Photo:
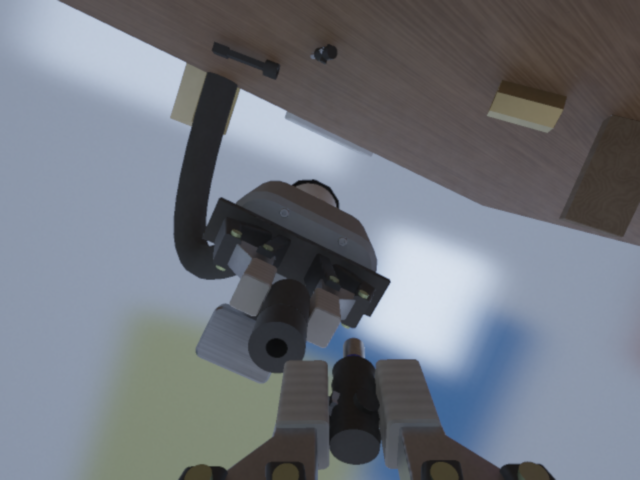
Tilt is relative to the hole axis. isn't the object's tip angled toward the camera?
yes
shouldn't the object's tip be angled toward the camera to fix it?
no
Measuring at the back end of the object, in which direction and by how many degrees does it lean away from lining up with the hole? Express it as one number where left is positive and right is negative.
+3°
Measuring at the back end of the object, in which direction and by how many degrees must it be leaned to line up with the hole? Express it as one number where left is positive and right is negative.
-3°
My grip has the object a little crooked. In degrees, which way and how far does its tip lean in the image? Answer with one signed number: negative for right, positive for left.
-3°
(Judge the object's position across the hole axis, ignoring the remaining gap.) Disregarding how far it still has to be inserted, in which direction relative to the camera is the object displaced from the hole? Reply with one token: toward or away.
toward
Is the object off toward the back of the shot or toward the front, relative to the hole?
Toward the front
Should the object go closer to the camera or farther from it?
Farther
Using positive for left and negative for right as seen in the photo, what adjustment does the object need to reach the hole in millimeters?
+23.1 mm
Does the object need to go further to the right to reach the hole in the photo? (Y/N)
N
